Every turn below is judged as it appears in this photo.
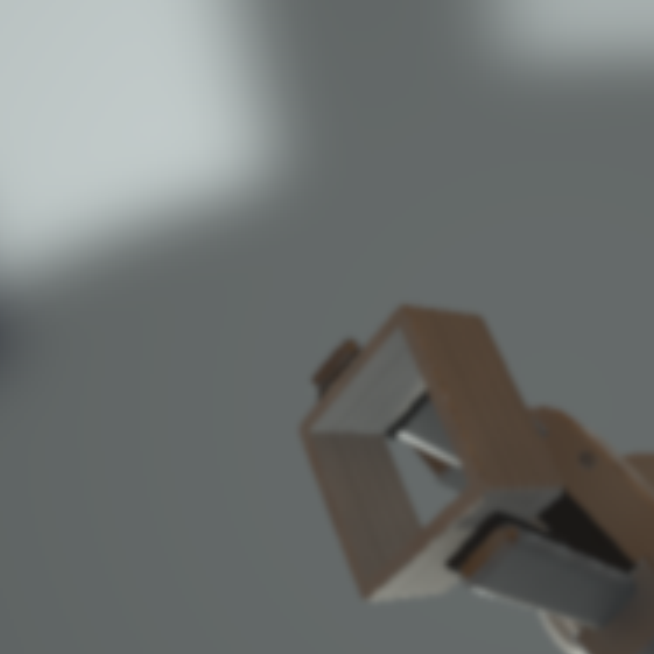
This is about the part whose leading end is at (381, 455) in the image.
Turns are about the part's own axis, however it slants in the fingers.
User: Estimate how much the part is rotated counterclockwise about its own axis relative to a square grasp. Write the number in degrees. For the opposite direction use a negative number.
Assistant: -18

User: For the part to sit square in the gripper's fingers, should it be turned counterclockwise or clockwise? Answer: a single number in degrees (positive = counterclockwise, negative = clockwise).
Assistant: 18
